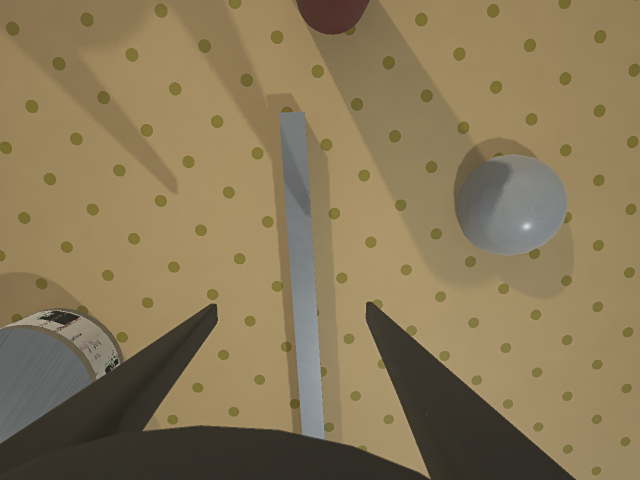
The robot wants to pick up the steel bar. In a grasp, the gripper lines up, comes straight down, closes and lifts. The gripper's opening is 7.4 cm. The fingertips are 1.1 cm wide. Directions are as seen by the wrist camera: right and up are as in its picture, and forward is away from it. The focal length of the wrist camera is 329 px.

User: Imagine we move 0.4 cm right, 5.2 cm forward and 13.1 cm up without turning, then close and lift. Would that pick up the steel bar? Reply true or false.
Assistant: false

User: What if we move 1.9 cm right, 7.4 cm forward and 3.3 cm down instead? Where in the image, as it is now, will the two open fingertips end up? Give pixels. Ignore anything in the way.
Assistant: [276, 336] and [378, 334]

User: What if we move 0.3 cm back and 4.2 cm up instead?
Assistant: [215, 228] and [366, 227]
